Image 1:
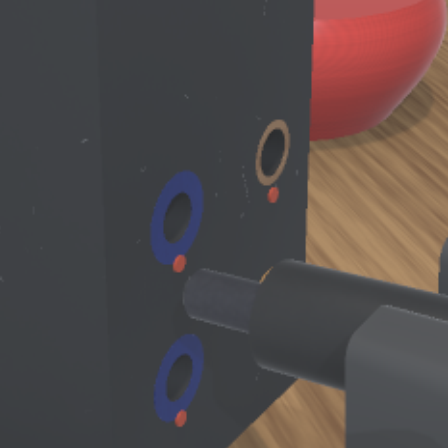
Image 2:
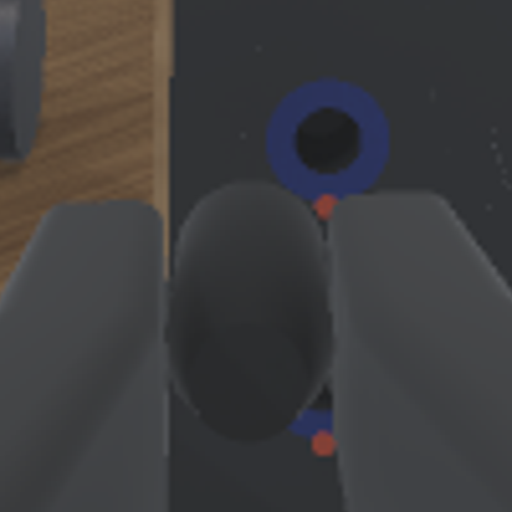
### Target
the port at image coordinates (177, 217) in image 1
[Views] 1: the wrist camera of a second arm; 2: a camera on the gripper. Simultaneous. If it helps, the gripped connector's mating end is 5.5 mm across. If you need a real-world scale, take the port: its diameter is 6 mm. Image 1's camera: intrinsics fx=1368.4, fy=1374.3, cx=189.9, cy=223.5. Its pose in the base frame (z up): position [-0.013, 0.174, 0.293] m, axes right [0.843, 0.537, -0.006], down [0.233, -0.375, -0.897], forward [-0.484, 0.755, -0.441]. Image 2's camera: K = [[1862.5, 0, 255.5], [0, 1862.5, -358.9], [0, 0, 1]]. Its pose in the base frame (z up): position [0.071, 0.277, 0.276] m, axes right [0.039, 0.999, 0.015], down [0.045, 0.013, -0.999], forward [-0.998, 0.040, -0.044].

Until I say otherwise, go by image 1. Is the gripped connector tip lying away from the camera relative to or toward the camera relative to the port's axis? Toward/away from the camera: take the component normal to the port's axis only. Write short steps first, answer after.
Image 1: tip at (192, 291), port at (177, 217)
Image 2: tip at (252, 216), port at (328, 141)
Let g be the gap along the axis, d the offset away from image 1's camera, and s the offset downward in image 1
s ≈ 7.4 mm
In image 1 it looks 3.7 mm out along the axis: 0.87 g + 0.49 d - 0.01 s = 3.7
In image 2 it looks -7.8 mm across the axis (right is positive): 0.69 d - 0.73 s = -7.8
Solving: g = 6.3 mm, d = -3.5 mm
Final answer: Toward

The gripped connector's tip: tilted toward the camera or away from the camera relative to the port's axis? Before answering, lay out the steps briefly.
If it were straight, the gripped connector would be seen about 62° from end-on
It's seen about 57° from end-on
Its rear end leans 62 - 57 = 5° toward the camera, so its tip points away from the camera
Final answer: Away
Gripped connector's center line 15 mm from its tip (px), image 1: (312, 322)
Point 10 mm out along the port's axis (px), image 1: (253, 239)
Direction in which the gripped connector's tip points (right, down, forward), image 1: [-0.82, -0.18, 0.55]
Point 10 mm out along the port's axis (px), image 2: (337, 179)
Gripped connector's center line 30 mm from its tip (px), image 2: (249, 339)
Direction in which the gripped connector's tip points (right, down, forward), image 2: [0.00, 0.03, 1.00]
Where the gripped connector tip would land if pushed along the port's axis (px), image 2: (249, 190)
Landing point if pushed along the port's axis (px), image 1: (144, 276)

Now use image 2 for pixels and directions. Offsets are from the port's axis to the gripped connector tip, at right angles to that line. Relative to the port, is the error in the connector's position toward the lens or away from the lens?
Away from the lens

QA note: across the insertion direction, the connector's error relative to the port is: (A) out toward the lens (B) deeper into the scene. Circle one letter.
B
